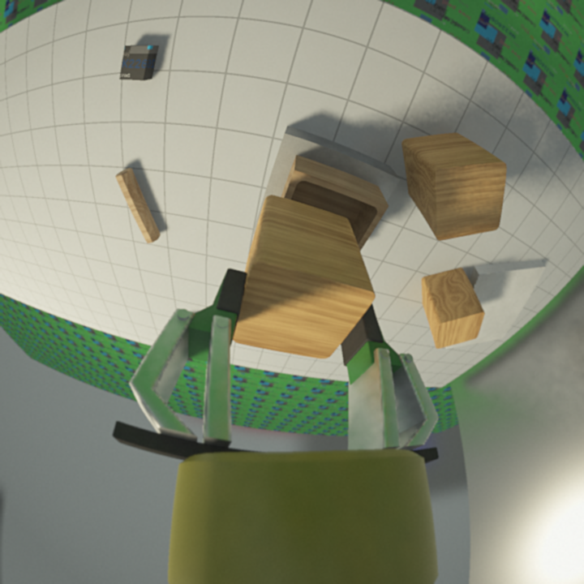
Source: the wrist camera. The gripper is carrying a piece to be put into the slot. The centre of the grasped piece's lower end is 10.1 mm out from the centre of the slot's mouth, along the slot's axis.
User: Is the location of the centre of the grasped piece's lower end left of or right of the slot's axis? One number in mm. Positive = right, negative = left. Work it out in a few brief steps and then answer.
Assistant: Leading end at (295, 241), slot at (324, 227)
Gap along the axis ≈ 10.1 mm
Pushed straight in, it lands at (296, 233)
Its miss has a component of 28.0 px left
Scale that way ≈ 1.4 px/mm
Offset = 28.0 / 1.4 = 20.0 mm
=> -20.0
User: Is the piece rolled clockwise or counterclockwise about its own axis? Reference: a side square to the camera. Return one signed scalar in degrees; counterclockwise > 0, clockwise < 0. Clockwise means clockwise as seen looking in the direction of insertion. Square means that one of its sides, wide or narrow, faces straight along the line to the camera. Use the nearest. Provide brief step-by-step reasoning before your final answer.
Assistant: Across its leading end, its midline runs from (255, 230) to (334, 253)
Square to the camera, that would run from (254, 243) to (337, 241)
So it's rolled about 20° clockwise
=> -20
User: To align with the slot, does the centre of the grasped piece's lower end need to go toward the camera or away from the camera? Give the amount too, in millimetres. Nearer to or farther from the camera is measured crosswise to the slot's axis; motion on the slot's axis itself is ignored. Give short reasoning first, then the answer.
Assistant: Leading end at (295, 241), slot at (324, 227)
Gap along the axis ≈ 10.1 mm
Pushed straight in, it lands at (296, 233)
Its miss has a component of 5.6 px away from the camera
Scale that way ≈ 1.15 px/mm
Offset = 5.6 / 1.15 = 4.9 mm
=> toward, 4.9 mm
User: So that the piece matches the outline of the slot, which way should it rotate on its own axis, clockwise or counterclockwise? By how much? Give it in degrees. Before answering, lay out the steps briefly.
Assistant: Across its leading end, its midline runs from (255, 230) to (334, 253)
Matched to the slot, that would run from (255, 230) to (334, 253)
So it's rolled about 0°
=> 0°
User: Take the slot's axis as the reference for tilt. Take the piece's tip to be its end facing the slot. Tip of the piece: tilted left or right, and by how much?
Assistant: Left by 3°
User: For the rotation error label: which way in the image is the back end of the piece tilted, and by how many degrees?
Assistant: Right, 3°
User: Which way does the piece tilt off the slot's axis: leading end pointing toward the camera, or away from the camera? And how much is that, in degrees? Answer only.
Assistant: away, 4°
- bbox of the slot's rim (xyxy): [273, 178, 380, 267]
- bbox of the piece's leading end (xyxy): [246, 192, 351, 281]
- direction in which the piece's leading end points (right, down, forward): [0.00, -0.68, 0.73]
